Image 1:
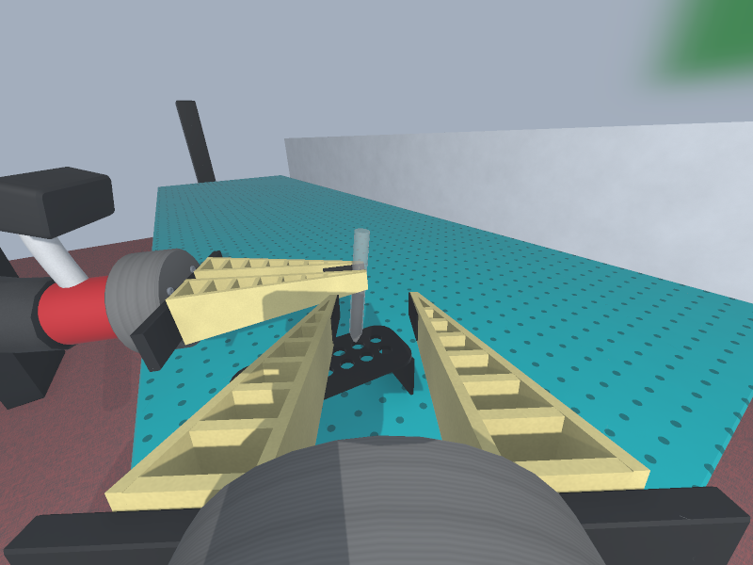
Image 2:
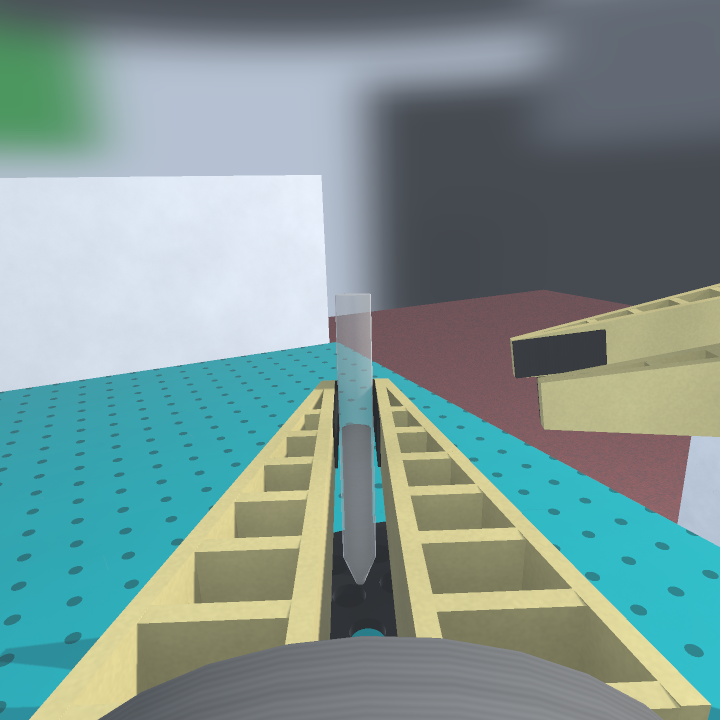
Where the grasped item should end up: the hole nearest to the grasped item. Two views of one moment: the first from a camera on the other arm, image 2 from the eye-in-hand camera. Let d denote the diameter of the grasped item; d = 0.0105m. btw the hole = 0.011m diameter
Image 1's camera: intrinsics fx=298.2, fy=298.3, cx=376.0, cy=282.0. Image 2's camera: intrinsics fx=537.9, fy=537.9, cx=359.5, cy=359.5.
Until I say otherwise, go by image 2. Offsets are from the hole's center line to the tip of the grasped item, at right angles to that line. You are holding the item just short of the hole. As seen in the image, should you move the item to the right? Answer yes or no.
No
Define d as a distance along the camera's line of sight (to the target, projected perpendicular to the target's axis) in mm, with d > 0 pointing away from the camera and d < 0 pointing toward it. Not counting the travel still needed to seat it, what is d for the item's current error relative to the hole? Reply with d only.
-2
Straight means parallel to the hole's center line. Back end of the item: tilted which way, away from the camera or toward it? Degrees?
Away from the camera, 7°
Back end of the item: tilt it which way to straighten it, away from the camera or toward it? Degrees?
Toward the camera, 7°
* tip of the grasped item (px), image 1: (355, 341)
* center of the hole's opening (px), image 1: (357, 344)
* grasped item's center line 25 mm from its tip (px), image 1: (356, 315)
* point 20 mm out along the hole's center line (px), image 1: (356, 324)
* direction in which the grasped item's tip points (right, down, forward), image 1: [-0.08, 0.90, 0.43]
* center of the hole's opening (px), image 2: (349, 595)
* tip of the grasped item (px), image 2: (360, 582)
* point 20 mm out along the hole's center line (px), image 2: (347, 543)
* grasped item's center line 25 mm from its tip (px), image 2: (358, 509)
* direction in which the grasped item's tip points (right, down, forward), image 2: [0.02, 0.98, 0.17]
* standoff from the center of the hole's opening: 0.007 m
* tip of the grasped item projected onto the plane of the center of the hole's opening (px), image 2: (360, 599)
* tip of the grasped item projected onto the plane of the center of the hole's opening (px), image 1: (355, 348)
